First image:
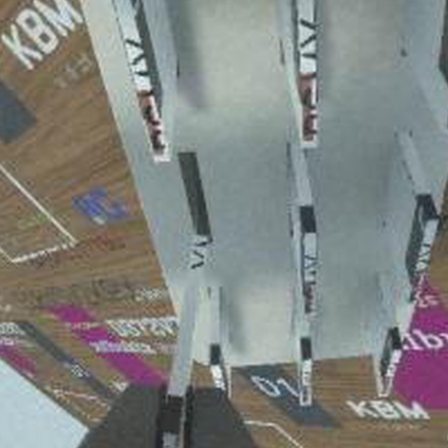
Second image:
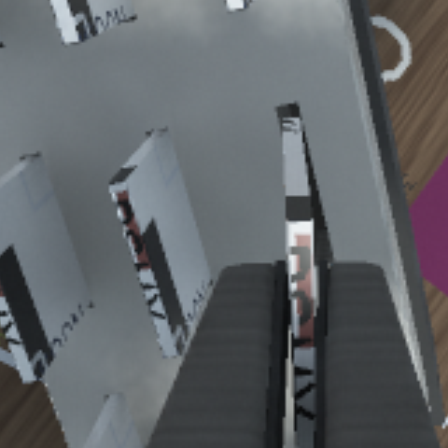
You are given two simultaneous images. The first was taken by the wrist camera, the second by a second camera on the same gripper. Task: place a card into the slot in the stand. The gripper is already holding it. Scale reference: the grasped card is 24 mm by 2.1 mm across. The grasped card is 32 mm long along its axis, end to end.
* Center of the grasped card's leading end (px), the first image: (196, 278)
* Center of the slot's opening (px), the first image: (196, 201)
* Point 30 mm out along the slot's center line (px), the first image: (193, 346)
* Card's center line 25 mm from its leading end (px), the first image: (175, 415)
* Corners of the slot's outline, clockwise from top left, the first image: (176, 152), (195, 150), (213, 243), (197, 244)
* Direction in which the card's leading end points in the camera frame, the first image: [0.14, -0.72, 0.68]
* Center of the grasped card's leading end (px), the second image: (294, 211)
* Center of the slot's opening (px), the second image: (306, 187)
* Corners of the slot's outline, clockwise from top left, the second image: (275, 106), (297, 102), (335, 263), (314, 266)
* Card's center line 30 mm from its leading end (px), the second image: (303, 340)
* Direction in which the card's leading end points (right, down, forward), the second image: [-0.11, -0.28, 0.95]
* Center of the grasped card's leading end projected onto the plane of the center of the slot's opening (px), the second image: (303, 169)
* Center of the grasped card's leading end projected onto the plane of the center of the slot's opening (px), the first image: (197, 211)
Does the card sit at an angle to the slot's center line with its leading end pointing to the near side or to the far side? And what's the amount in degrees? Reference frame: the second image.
Far side, 2°
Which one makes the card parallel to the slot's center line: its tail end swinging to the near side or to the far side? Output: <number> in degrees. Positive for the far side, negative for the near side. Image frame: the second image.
2
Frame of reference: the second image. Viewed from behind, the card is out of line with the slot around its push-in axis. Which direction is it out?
Clockwise
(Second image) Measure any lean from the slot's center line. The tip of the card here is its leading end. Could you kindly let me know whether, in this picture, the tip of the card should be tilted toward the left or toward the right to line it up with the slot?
The tip should be tilted toward the right.
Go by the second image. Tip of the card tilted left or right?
Left
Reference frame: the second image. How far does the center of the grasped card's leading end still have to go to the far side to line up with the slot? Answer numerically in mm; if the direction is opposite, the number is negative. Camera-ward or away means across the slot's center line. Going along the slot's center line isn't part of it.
3
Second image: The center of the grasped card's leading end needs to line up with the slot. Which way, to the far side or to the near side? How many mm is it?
Far side, 3 mm
